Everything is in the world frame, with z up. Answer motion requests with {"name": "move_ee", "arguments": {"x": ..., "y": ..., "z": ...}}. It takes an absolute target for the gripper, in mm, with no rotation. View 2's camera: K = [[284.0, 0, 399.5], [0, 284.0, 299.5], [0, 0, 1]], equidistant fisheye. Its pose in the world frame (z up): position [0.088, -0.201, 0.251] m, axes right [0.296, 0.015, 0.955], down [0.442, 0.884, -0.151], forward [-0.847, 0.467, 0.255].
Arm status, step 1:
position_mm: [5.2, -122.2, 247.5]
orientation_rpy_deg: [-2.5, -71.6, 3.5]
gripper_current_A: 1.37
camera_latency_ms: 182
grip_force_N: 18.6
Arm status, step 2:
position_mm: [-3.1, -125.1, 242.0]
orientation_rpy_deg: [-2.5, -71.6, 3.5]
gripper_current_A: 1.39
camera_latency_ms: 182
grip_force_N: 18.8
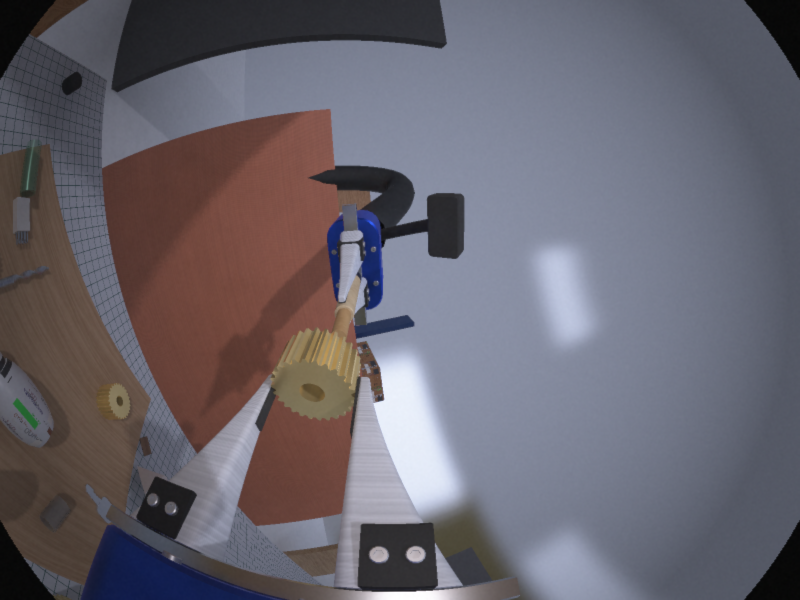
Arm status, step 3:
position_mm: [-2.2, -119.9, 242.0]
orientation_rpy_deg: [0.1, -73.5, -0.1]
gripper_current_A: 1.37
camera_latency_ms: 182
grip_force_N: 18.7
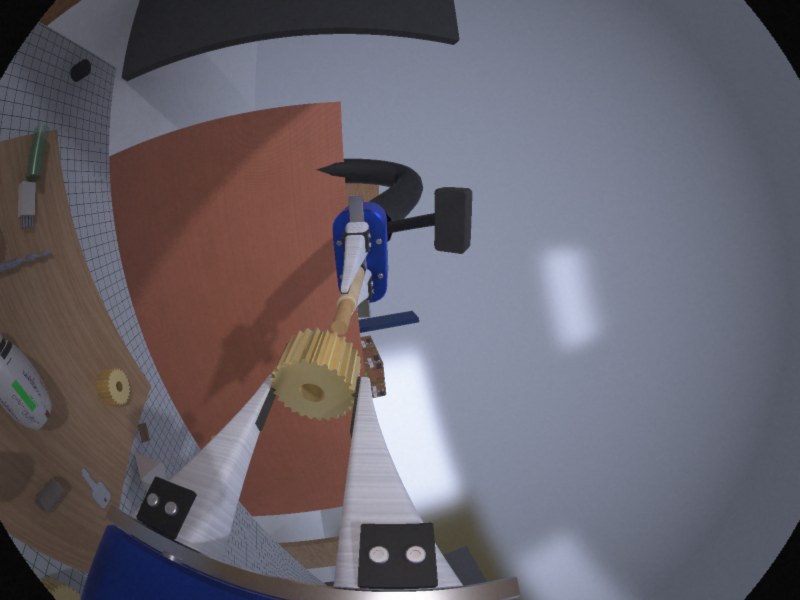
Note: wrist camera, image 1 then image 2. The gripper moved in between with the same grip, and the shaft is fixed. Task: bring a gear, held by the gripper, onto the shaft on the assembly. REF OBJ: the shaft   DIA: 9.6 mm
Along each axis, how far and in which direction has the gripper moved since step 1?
[-7.4, 2.3, -5.5]
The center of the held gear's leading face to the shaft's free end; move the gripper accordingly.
{"name": "move_ee", "arguments": {"x": -40.2, "y": -111.0, "z": 253.4}}
